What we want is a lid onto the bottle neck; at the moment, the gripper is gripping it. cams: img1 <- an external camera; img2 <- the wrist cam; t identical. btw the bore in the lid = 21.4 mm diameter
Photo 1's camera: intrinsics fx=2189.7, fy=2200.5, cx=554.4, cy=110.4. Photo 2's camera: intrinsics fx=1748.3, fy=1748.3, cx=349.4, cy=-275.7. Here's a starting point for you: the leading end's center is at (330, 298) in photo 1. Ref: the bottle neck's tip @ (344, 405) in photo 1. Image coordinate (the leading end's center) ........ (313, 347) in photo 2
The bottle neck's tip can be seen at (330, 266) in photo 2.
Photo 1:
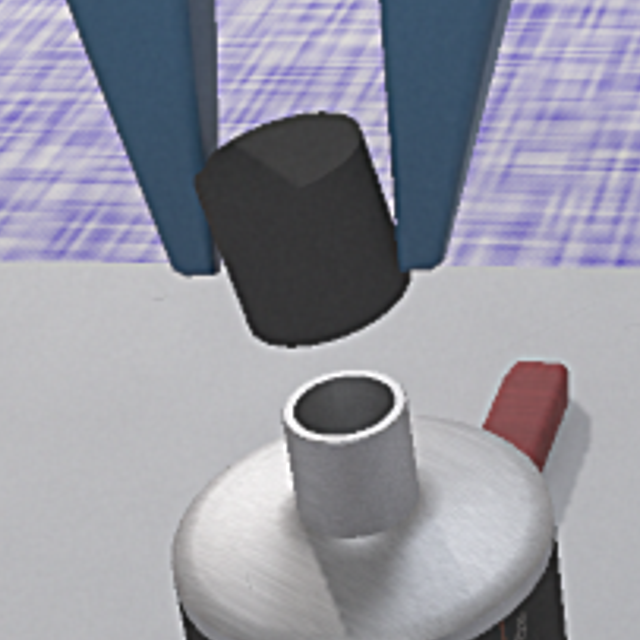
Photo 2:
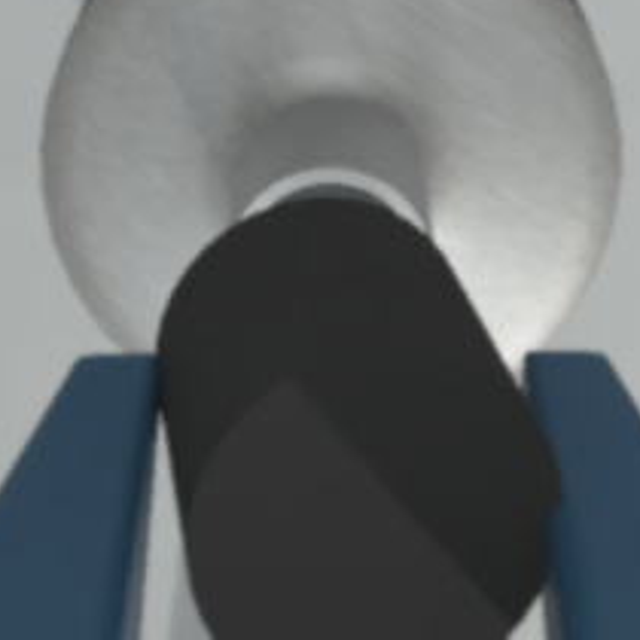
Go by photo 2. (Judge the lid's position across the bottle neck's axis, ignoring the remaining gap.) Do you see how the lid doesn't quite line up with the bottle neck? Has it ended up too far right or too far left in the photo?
It's ended up too far left.
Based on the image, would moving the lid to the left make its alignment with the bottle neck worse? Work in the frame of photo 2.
Yes
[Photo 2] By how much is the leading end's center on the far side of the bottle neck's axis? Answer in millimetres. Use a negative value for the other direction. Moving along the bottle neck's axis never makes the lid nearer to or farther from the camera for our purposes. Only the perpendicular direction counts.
-3.4
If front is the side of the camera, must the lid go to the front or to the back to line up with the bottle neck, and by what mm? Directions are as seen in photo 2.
To the back, 3.4 mm.
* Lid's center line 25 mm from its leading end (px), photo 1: (278, 159)
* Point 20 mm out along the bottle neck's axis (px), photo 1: (328, 298)
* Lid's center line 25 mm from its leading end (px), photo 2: (376, 525)
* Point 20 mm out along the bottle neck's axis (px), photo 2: (329, 373)
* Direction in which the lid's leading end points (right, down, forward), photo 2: [-0.19, -0.14, 0.97]
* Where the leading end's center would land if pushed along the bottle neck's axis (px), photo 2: (317, 232)
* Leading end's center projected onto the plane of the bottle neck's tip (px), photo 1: (348, 417)
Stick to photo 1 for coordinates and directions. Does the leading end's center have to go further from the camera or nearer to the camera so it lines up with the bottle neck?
Further
